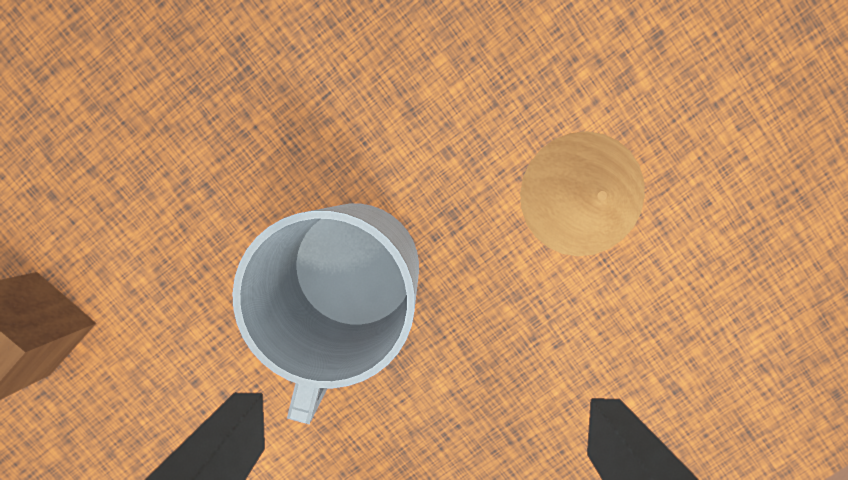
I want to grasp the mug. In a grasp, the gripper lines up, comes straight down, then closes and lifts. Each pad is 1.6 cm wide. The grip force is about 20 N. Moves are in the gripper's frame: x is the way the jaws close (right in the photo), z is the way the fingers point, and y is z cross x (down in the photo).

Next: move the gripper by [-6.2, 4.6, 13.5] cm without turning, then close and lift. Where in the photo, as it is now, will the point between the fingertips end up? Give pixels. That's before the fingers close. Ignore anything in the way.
[323, 368]

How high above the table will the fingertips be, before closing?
3.2 cm

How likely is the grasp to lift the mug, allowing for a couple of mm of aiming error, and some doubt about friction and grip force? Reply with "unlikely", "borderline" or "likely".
likely

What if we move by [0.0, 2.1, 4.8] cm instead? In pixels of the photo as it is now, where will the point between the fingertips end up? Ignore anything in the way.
[425, 404]

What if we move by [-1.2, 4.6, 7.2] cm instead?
[398, 429]

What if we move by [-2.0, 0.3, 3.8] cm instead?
[371, 372]

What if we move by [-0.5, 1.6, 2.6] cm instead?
[409, 423]

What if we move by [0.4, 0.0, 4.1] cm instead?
[436, 360]

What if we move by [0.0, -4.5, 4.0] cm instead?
[428, 238]

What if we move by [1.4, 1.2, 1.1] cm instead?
[474, 441]
